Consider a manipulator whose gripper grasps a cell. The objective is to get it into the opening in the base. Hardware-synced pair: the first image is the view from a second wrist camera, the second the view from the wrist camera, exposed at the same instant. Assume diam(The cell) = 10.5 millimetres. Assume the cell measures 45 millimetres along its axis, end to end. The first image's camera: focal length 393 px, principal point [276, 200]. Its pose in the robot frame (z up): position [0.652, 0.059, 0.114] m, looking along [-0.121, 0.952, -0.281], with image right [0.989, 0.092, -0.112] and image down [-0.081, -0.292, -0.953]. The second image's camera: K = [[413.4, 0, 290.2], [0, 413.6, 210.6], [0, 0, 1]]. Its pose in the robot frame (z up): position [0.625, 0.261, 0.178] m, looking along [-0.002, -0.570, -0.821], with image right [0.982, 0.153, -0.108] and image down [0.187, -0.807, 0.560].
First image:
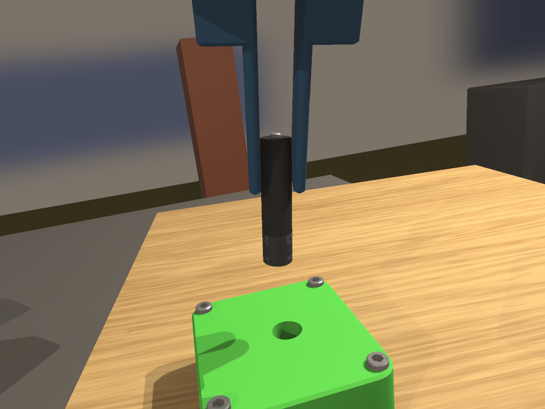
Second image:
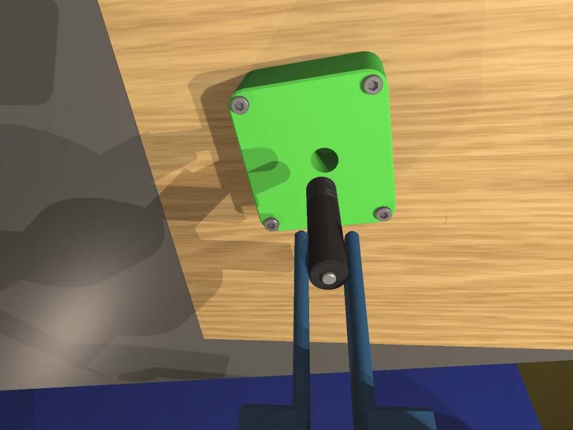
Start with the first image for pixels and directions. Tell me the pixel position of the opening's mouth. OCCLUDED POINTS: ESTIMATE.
[287, 330]

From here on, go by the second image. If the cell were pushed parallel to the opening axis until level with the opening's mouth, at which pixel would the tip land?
[324, 154]

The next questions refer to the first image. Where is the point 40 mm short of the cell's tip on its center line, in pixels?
[275, 149]

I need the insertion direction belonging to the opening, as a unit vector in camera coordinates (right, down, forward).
[0.11, 0.95, 0.28]

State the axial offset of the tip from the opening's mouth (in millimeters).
27.0 mm

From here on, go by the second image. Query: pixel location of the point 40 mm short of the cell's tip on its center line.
[327, 266]

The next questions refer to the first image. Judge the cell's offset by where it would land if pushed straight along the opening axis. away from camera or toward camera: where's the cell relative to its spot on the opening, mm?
away from camera, 2.6 mm

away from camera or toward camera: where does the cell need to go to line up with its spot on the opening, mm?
toward camera, 2.6 mm

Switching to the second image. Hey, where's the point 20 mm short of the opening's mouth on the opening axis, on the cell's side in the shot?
[322, 185]

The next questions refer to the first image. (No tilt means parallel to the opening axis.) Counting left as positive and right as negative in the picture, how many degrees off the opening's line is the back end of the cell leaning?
-5°

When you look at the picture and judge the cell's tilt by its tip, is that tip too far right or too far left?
The tip is too far left.

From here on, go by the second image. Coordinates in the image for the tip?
[321, 189]

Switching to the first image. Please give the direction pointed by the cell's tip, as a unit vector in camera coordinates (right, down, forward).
[0.02, 0.96, 0.28]

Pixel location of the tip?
[277, 260]

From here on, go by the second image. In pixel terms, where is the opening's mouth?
[324, 160]

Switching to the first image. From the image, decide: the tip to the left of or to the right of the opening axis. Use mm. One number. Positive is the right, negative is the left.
-0.3

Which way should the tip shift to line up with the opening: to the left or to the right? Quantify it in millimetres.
right, 0.3 mm

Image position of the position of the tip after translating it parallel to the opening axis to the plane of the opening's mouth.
[285, 326]

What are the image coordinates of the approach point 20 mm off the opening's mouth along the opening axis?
[281, 281]

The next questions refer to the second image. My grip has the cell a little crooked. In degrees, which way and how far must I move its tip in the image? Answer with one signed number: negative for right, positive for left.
-5°

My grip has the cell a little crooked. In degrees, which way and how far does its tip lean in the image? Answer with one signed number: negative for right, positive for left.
5°

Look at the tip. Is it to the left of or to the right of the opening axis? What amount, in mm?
left, 0.3 mm
